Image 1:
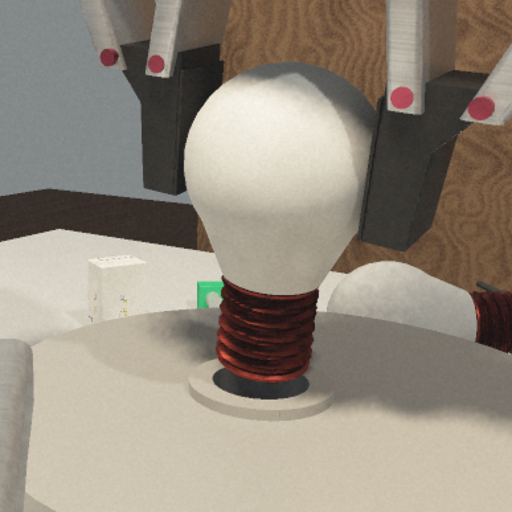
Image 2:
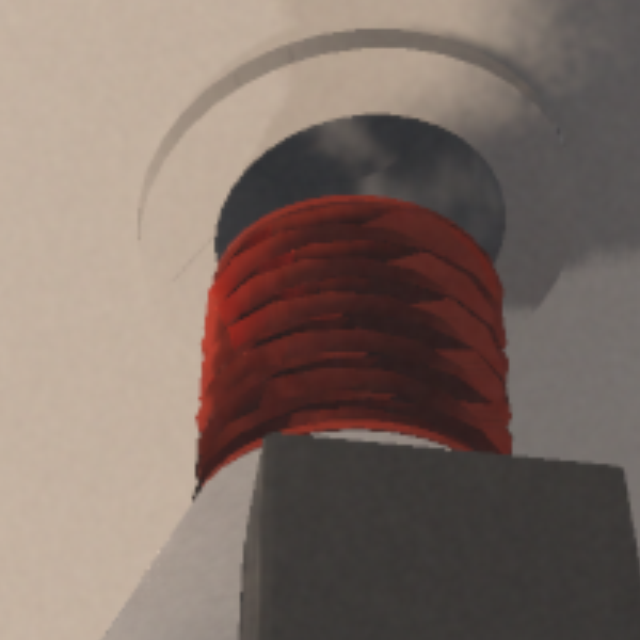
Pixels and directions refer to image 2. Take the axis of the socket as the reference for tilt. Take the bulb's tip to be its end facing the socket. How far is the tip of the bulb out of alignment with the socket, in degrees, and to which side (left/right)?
9 degrees, right
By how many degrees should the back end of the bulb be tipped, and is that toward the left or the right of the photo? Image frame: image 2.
9°, toward the right.
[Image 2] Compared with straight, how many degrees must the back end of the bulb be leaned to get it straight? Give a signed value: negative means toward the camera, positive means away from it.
-5°
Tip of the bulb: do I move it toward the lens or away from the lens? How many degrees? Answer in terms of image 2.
Away from the lens, 5°
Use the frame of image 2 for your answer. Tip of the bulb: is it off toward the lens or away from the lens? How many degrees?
Toward the lens, 5°
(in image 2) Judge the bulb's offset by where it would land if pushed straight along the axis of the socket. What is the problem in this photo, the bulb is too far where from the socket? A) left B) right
A
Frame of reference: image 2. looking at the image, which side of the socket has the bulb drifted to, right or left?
left
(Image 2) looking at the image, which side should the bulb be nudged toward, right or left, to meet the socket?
right
